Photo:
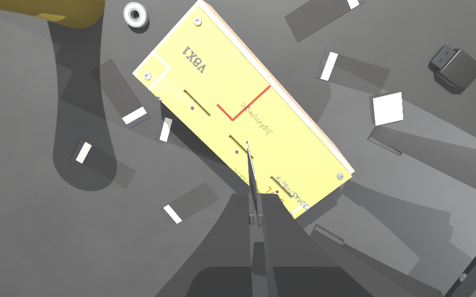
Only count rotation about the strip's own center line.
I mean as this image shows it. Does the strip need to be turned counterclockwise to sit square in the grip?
No
